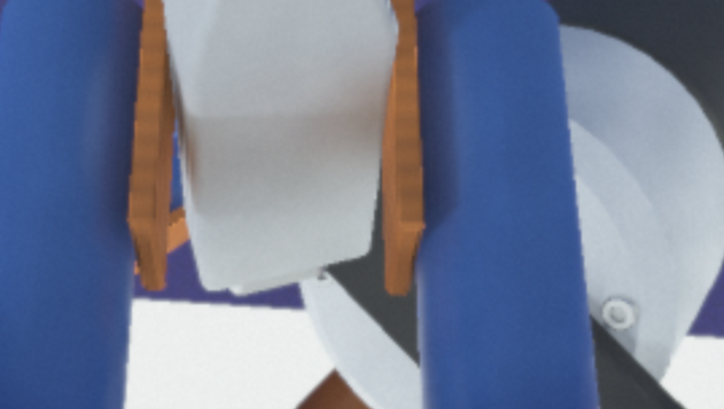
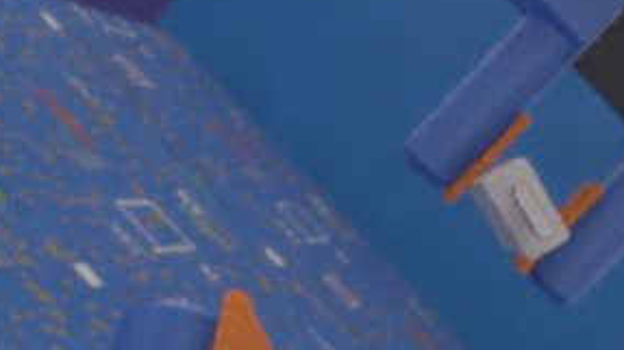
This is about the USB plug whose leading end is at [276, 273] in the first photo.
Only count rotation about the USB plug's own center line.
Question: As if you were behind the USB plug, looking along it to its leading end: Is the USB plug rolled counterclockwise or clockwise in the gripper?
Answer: counterclockwise

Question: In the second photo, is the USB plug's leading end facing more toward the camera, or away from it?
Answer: toward

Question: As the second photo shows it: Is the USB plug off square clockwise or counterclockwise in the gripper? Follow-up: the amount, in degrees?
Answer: 15.4 deg clockwise

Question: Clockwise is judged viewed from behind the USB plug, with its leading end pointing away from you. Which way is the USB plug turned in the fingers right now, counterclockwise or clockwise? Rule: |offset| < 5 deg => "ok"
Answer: counterclockwise

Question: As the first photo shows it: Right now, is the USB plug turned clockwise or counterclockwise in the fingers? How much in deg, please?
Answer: 15.4 deg counterclockwise
